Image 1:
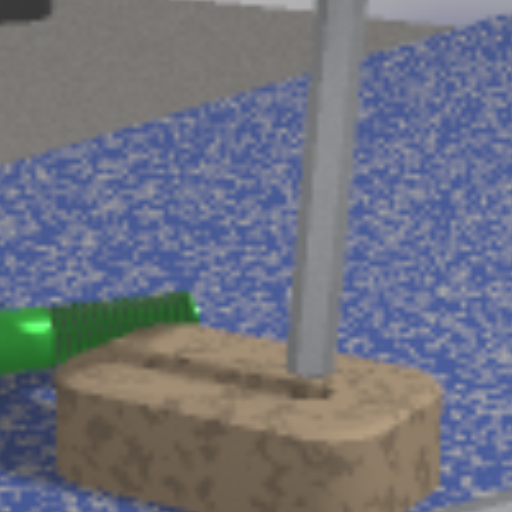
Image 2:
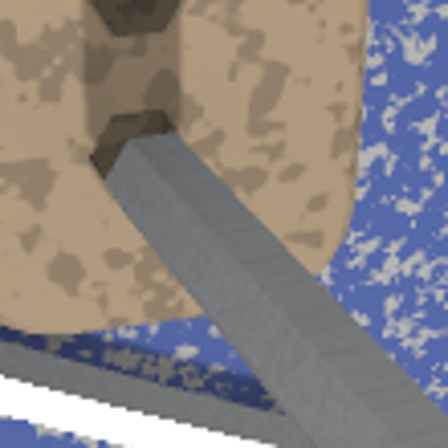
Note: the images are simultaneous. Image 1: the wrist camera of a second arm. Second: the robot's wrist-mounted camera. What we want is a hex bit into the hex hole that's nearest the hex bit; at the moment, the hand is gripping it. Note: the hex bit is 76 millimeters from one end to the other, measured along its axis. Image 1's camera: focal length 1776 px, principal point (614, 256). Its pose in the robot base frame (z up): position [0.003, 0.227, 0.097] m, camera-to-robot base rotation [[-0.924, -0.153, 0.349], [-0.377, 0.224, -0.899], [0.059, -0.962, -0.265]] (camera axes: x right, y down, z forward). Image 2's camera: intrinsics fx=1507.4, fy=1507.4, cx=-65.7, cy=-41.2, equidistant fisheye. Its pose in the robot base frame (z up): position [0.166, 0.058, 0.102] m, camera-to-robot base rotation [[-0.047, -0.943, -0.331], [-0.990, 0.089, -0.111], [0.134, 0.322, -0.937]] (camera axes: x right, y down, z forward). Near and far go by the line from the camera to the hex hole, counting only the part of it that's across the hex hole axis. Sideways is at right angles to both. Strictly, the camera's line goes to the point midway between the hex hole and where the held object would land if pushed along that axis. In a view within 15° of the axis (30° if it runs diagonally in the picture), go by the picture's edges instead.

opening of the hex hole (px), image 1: (309, 391)
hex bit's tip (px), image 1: (309, 373)
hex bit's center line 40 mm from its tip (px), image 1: (335, 71)
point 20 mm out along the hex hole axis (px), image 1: (311, 246)
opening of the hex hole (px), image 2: (139, 155)
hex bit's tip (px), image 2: (148, 171)
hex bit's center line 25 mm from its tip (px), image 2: (328, 376)
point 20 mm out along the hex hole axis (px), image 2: (229, 311)
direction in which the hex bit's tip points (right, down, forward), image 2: [-0.26, -0.31, 0.91]
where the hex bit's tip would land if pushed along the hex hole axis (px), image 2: (138, 155)
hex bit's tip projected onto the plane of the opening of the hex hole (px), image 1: (309, 391)
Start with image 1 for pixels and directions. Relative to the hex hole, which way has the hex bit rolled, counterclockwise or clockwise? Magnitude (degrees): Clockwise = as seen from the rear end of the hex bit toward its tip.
clockwise, 1.0°
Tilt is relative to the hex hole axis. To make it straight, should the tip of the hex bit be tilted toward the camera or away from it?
The tip should be tilted 6.2° away from the camera.
